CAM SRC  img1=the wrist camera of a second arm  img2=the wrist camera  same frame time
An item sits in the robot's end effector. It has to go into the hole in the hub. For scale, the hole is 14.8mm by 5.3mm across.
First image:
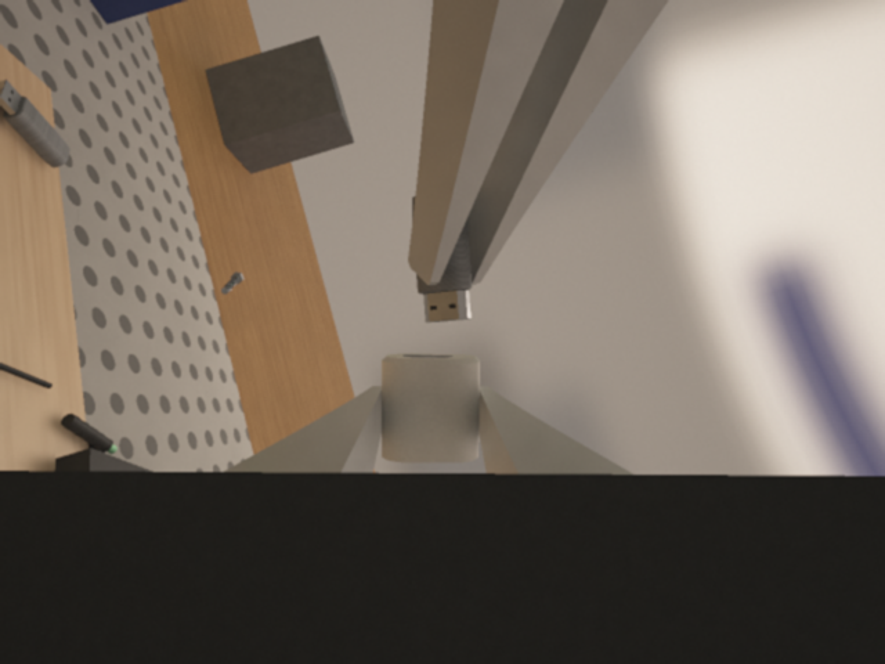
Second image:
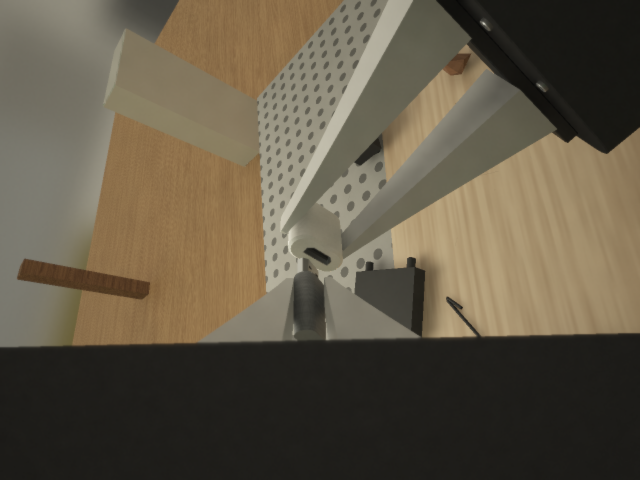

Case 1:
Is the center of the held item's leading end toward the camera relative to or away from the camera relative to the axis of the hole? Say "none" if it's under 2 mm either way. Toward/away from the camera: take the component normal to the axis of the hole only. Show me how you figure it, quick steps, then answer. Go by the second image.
The second image: leading end at (309, 265), hole at (318, 255)
The first image: leading end at (446, 321), hole at (427, 356)
Let g be the gap along the axis, d the offset away from the second image's camera, and s the offset to the right in the second image
s ≈ -4.6 mm
In the second image it looks 4.7 mm out along the axis: 0.68 g + 0.73 d + 0.01 s = 4.7
In the first image it looks 10.7 mm out along the axis: 0.99 g + 0.09 d - 0.07 s = 10.7
Solving: g = 10.8 mm, d = -3.6 mm
Final answer: Toward

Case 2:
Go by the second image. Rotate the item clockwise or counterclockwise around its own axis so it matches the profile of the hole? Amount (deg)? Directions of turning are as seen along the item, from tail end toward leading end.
Counterclockwise, 24 degrees

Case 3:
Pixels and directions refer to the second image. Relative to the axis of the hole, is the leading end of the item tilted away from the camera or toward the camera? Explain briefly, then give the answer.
If it were straight, the item would be seen about 44° from end-on
It's seen about 51° from end-on
Its tail end leans 51 - 44 = 7° away from the camera, so its leading end points toward the camera
Final answer: Toward

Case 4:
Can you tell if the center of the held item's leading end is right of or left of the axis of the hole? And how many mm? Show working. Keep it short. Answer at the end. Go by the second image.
Leading end at (309, 265), hole at (318, 255)
Gap along the axis ≈ 10.8 mm
Pushed straight in, it lands at (309, 250)
Its miss has a component of 9.3 px left
Scale that way ≈ 2.05 px/mm
Offset = 9.3 / 2.05 = 4.5 mm
Final answer: Left, 4.5 mm

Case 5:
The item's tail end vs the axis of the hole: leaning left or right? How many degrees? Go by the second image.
Right, 1 degree
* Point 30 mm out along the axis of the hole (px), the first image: (428, 257)
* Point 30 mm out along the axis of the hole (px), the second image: (319, 302)
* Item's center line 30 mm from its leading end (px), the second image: (309, 321)
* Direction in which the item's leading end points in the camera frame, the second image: [-0.03, -0.73, 0.68]
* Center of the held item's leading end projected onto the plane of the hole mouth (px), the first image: (446, 356)

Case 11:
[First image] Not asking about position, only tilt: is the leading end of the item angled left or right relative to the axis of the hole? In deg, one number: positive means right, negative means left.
5

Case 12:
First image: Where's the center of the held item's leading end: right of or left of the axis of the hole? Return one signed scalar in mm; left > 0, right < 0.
-5.7

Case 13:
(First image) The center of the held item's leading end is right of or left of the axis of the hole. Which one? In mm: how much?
Right, 5.7 mm
